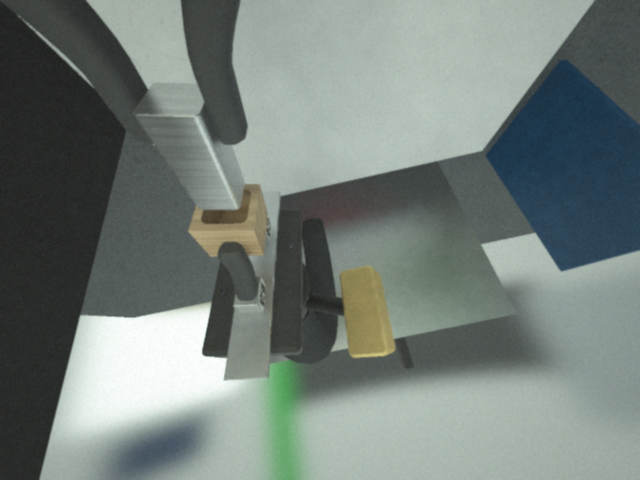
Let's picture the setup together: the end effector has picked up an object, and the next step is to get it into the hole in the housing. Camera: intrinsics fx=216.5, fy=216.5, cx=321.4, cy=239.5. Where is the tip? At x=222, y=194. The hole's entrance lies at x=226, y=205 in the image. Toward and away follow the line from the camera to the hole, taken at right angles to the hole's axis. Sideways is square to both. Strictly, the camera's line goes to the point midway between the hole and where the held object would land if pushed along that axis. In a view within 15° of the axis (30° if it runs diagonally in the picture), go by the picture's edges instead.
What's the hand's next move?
It's lined up and straight, so guide it straight in.
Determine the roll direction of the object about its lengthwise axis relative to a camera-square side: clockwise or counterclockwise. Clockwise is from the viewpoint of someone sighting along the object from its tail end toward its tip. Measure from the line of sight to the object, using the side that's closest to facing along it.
Clockwise
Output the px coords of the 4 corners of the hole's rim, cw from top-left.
x=209, y=189, x=251, y=189, x=246, y=223, x=199, y=224
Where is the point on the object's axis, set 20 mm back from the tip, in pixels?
x=201, y=152
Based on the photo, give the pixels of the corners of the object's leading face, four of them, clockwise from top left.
x=206, y=179, x=245, y=180, x=240, y=209, x=197, y=210
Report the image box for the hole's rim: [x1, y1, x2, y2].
[199, 189, 251, 224]
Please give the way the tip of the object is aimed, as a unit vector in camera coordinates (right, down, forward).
[-0.05, 0.51, 0.86]
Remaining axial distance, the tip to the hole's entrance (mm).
7 mm
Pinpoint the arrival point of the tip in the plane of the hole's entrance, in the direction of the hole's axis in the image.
x=228, y=206
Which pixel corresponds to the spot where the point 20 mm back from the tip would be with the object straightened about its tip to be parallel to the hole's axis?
x=201, y=152
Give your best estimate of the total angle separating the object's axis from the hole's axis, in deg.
0
